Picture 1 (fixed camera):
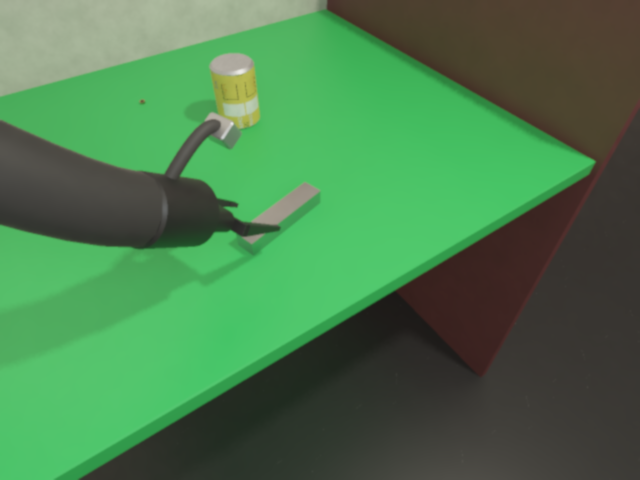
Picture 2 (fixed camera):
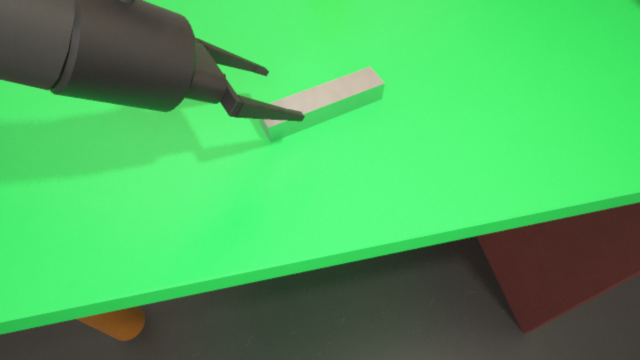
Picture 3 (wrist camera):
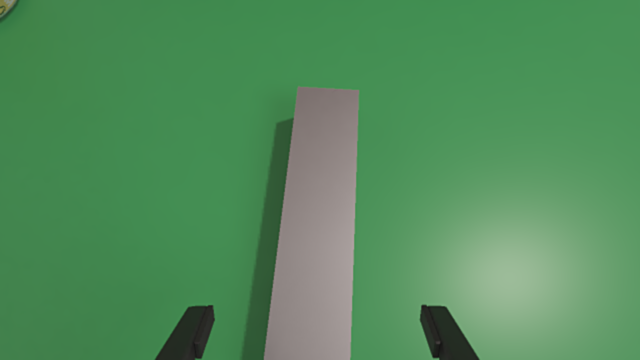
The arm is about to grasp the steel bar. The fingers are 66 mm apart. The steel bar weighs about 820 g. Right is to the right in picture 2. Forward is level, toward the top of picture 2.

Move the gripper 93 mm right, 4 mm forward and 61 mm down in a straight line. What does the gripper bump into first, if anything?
The steel bar
